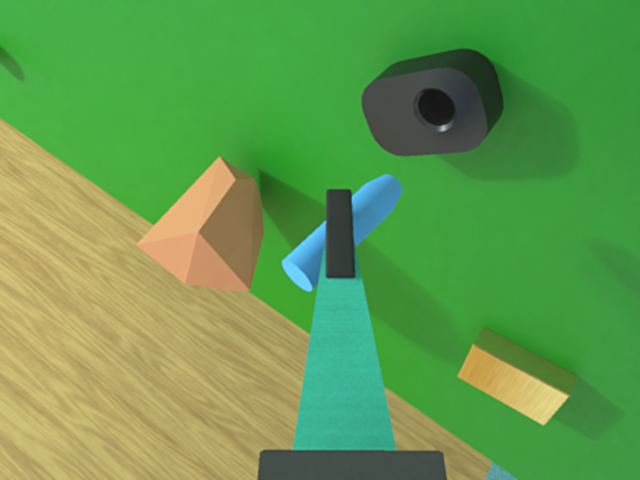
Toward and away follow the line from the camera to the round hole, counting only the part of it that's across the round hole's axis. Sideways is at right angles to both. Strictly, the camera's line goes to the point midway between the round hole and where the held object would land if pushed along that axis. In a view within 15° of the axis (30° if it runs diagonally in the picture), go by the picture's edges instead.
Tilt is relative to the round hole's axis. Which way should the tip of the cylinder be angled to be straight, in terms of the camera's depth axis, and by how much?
Away from the camera, 12.3°

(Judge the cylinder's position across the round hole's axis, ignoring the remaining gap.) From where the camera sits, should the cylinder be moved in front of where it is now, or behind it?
in front

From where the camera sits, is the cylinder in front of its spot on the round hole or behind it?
behind

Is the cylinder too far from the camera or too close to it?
Too far from the camera, by 17.1 mm.

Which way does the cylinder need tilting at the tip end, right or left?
Left

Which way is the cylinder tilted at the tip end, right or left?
Right
